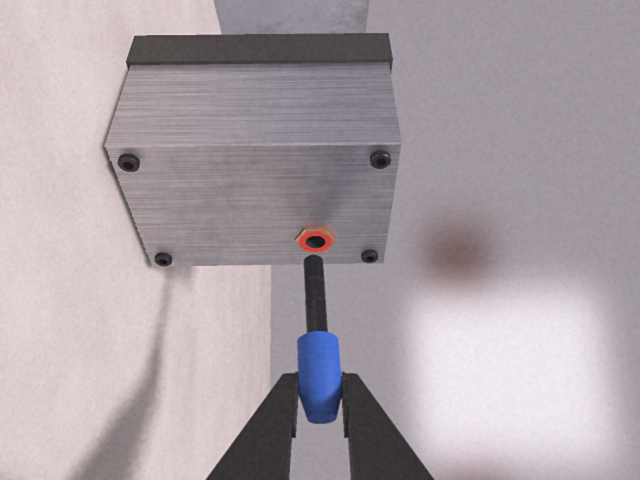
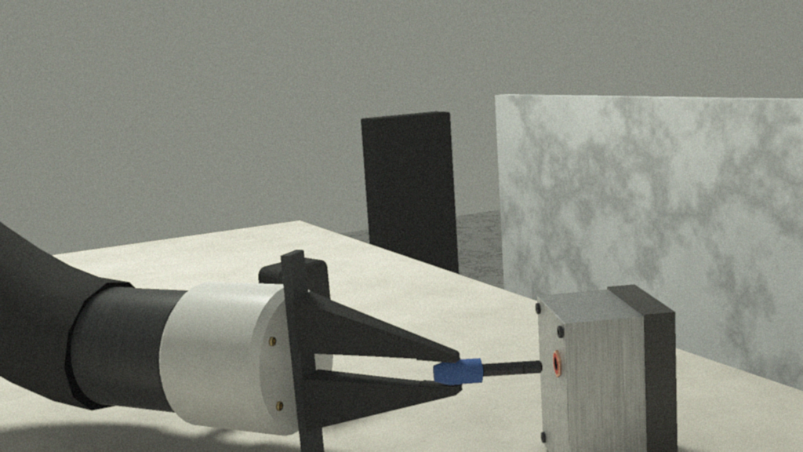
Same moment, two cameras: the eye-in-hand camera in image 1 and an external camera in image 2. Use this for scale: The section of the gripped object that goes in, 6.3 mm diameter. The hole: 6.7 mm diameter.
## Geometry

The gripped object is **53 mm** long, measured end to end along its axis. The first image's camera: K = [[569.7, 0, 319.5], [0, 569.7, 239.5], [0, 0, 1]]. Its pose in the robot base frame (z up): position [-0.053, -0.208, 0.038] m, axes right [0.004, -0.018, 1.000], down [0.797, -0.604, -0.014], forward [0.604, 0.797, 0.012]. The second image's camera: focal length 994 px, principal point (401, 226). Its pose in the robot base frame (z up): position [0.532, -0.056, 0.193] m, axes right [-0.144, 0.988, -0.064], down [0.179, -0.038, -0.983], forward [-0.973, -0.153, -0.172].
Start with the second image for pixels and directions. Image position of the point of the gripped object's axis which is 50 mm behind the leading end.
(439, 372)
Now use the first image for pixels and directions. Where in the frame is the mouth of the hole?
(315, 242)
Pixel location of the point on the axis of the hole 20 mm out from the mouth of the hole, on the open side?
(316, 292)
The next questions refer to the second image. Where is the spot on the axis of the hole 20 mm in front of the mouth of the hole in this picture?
(515, 367)
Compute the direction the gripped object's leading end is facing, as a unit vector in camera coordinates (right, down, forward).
[0.99, -0.05, 0.10]
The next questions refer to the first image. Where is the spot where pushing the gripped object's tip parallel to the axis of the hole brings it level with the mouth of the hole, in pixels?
(312, 241)
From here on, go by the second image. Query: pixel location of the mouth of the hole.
(555, 363)
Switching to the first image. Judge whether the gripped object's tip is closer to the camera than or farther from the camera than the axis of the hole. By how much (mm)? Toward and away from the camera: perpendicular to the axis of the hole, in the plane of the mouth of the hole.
0 mm
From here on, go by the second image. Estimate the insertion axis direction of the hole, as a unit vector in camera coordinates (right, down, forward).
[0.99, -0.08, 0.09]
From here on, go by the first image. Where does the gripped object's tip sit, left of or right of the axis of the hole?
Left
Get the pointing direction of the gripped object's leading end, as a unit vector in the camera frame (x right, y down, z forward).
[-0.05, -0.78, 0.62]
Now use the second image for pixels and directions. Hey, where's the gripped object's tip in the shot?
(541, 366)
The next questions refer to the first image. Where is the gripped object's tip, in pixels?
(313, 258)
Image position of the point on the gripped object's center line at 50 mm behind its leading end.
(321, 408)
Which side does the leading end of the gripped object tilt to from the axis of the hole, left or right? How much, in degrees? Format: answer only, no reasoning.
Left, 2°
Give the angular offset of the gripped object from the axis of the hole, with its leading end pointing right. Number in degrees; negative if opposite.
-2
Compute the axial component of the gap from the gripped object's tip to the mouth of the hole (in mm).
7 mm
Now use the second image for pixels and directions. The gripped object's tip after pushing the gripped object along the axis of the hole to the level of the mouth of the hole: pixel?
(555, 365)
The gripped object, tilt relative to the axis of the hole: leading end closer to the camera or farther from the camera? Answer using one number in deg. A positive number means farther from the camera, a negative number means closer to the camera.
1
